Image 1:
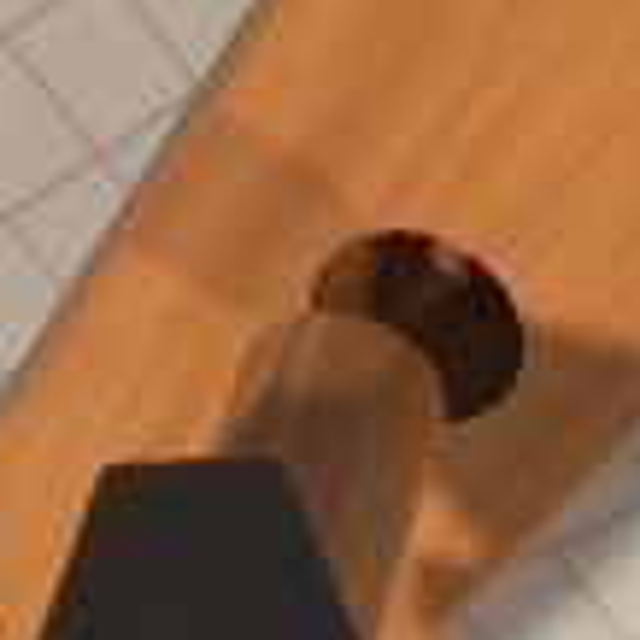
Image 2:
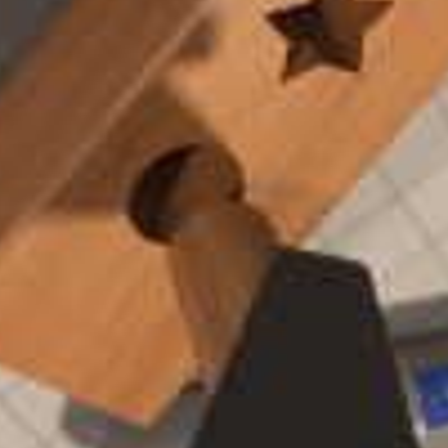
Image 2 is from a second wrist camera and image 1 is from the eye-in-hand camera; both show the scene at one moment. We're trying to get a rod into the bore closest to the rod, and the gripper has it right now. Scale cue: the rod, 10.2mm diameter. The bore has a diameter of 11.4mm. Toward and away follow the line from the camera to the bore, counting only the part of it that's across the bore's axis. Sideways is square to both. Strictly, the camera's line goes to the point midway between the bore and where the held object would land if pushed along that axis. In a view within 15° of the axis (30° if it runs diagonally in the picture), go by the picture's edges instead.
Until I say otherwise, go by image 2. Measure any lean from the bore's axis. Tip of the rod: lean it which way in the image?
Left
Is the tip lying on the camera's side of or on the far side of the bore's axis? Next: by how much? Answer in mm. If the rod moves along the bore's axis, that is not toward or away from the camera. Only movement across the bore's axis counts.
1 mm to the far side
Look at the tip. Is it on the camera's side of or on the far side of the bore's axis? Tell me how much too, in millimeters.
1 mm to the far side
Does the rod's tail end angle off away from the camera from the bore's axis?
No
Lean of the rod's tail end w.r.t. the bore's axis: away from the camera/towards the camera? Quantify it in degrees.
9 degrees towards
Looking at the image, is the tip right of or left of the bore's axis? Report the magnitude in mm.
1 mm right
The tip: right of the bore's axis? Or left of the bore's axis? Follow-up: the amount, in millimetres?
1 mm right
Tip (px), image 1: (341, 395)
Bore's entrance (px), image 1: (416, 329)
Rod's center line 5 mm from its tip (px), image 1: (317, 464)
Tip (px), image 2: (223, 251)
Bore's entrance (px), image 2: (187, 195)
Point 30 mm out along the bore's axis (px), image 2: (300, 417)
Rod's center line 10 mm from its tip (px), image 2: (246, 315)
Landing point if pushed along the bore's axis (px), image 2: (197, 201)
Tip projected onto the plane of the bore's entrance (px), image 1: (394, 312)
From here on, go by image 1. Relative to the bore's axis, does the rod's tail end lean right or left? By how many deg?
10 degrees right
